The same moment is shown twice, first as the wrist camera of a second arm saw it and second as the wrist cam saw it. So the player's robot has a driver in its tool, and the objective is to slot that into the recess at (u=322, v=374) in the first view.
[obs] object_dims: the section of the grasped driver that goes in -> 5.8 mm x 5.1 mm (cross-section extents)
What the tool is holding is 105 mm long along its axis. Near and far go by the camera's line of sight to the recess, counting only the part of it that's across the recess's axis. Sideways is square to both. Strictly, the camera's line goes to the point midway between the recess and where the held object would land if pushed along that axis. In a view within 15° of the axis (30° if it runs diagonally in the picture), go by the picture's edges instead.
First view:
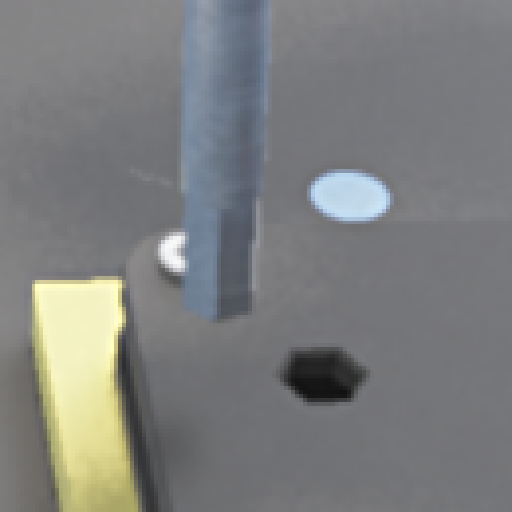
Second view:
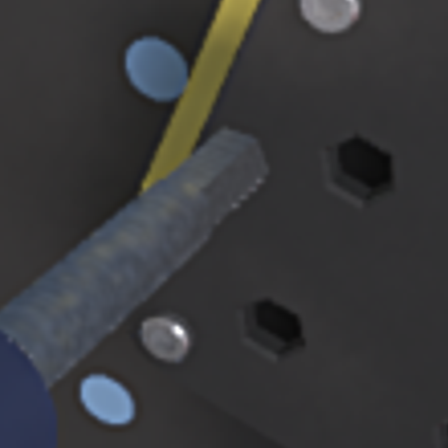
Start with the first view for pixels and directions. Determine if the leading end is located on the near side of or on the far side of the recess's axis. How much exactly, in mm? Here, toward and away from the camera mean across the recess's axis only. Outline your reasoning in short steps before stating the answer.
The first view: leading end at [218, 302], recess at [322, 374]
The second view: leading end at [238, 159], recess at [358, 171]
Let g be the gap along the axis, d the offset away from the first view's camera, and s the offset to the right in the first view
s ≈ -8.2 mm
In the first view it looks 4.1 mm out along the axis: 0.77 g + 0.63 d + 0.01 s = 4.1
In the second view it looks 4.6 mm out along the axis: 0.6 g - 0.79 d + 0.11 s = 4.6
Solving: g = 6.9 mm, d = -1.8 mm
Answer: Near side, 1.8 mm
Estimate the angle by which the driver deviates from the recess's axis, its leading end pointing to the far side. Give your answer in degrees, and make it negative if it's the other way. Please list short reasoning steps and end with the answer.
Leading end at [218, 302]
20 mm back along its center line: [226, 63]
If it were straight, that would be at [245, 73]
The difference has a component of 9.0 px to the far side
At about 8.3 px/mm, that's 9.0 / 8.3 = 1.1 mm
Its back end leans asin(1.1 / 20) = 3° that way, so its leading end points to the near side
Answer: -3
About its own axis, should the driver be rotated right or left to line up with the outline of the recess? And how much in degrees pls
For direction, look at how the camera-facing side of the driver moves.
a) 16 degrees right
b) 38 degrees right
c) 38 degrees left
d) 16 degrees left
d
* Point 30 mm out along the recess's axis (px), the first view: [372, 35]
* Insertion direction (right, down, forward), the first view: [-0.04, 0.73, 0.68]
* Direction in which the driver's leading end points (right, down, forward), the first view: [0.03, 0.78, 0.63]
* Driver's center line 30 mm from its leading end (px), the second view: [30, 343]
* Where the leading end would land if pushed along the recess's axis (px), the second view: [272, 118]
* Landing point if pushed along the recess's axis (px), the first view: [210, 375]
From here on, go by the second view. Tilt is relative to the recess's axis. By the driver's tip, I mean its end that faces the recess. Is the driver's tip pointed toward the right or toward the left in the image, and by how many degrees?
Toward the right, 4°
